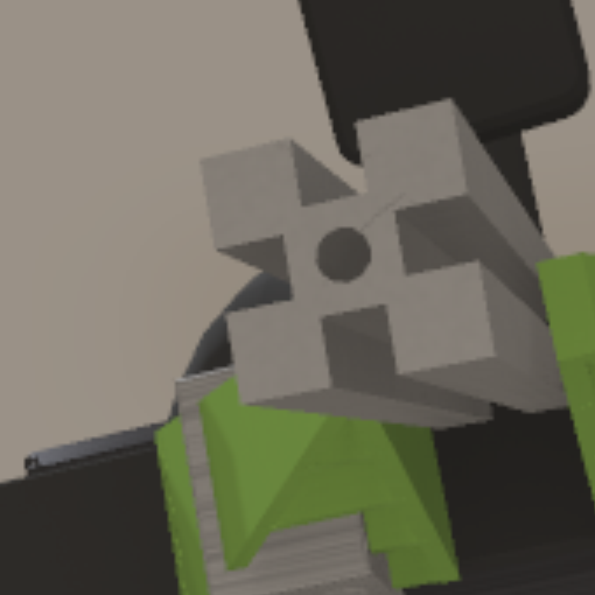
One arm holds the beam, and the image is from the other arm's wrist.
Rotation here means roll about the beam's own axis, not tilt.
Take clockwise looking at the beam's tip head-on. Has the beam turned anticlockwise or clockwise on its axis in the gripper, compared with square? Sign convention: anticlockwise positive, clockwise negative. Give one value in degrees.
-3
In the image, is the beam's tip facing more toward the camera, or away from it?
Toward
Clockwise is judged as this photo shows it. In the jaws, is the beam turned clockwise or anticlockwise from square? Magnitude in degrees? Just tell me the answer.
Clockwise, 3°
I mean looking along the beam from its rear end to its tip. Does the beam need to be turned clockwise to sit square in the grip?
Yes
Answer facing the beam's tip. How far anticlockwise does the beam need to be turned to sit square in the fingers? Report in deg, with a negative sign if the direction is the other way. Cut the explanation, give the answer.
3
